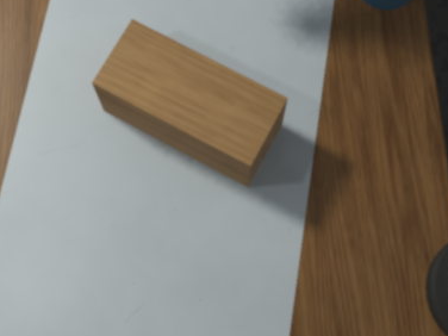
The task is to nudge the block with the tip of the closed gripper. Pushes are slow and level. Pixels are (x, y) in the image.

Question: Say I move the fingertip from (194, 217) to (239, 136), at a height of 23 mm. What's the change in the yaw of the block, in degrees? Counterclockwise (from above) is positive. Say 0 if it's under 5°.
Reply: 41
